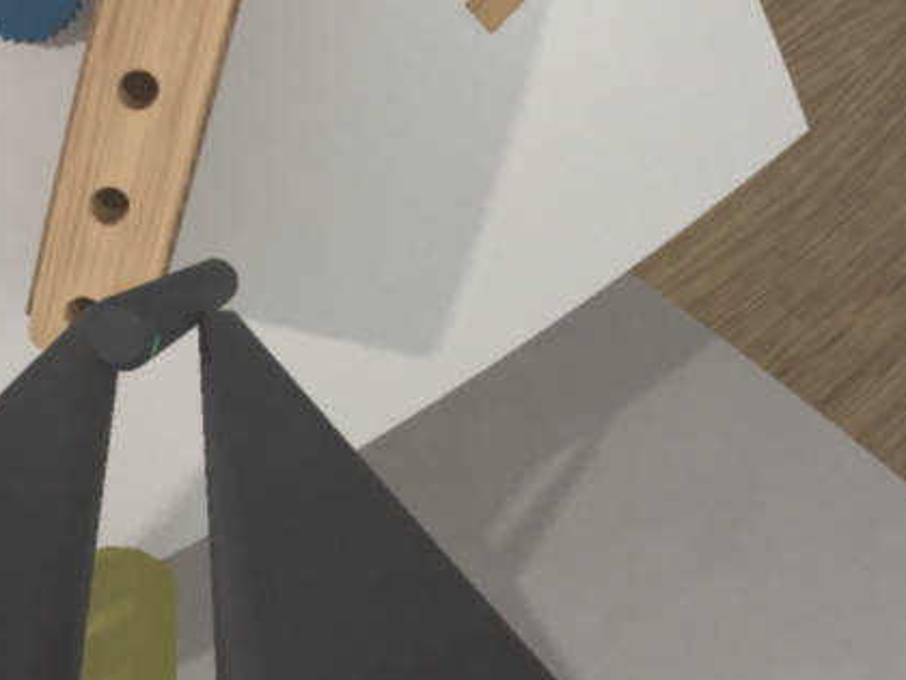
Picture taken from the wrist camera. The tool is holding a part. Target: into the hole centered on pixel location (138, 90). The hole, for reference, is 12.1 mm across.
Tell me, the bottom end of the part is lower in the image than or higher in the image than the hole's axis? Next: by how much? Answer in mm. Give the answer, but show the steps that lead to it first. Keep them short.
Leading end at [215, 281], hole at [138, 90]
Gap along the axis ≈ 87.1 mm
Pushed straight in, it lands at [202, 182]
Its miss has a component of 91.8 px toward the bottom of the picture
Scale that way ≈ 3.34 px/mm
Offset = 91.8 / 3.34 = 27.5 mm
Answer: lower, 27.5 mm
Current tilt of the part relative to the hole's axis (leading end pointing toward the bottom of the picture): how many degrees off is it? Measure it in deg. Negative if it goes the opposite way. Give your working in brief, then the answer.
Leading end at [215, 281]
50 mm back along its center line: [157, 313]
If it were straight, that would be at [230, 396]
The difference has a component of 75.2 px toward the top of the picture
At about 6.17 px/mm, that's 75.2 / 6.17 = 12.2 mm
Its tail end leans asin(12.2 / 50) = 14° that way, so its leading end points toward the bottom of the picture
Answer: 14
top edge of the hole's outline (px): [138, 70]
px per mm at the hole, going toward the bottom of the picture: 3.4
